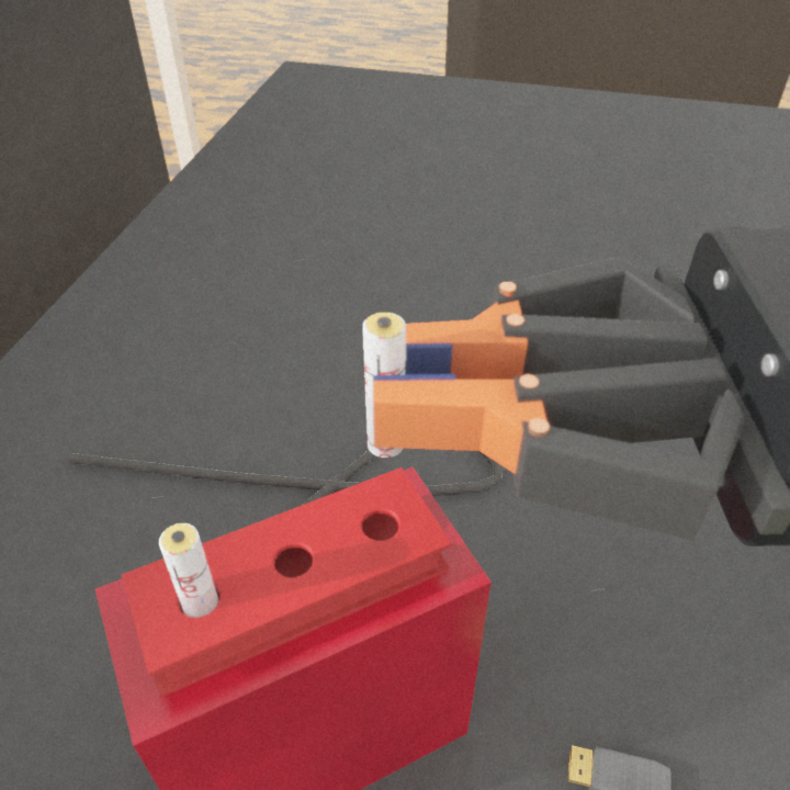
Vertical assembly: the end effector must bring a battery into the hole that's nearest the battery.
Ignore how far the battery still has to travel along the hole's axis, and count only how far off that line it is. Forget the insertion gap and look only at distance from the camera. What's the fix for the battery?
Move it away from the camera.
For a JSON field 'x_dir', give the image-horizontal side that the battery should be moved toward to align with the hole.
left
